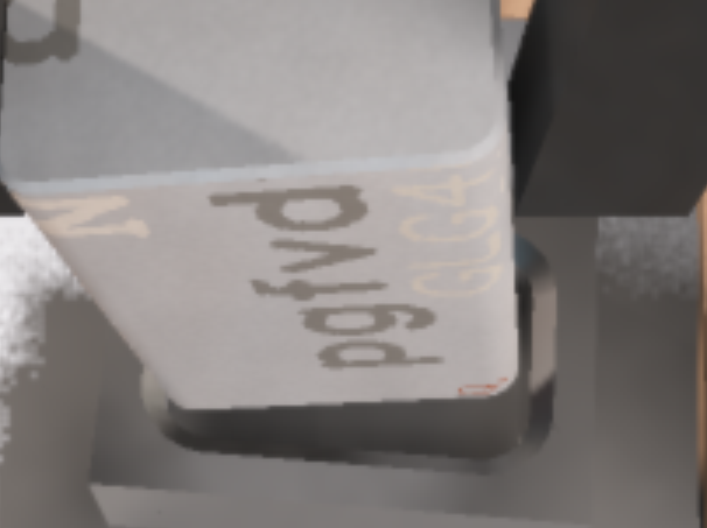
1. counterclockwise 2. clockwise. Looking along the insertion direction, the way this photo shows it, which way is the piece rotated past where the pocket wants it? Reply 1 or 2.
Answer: 1
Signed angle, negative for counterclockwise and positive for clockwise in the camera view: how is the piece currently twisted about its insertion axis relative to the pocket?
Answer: -5°
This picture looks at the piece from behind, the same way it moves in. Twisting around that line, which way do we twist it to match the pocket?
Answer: Clockwise.
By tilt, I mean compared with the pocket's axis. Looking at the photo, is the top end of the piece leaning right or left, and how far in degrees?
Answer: Left, 10°
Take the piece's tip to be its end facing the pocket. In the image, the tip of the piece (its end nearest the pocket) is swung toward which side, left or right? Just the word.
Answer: right
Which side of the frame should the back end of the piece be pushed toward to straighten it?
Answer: Right
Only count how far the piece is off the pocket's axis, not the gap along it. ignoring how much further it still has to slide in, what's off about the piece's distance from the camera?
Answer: it's too close
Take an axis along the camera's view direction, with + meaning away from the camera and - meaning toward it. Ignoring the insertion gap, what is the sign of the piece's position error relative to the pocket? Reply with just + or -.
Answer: -
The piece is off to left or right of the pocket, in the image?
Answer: Left
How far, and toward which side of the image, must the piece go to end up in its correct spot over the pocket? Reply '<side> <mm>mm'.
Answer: right 1.6mm
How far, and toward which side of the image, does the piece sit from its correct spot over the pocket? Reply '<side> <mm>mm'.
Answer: left 1.6mm
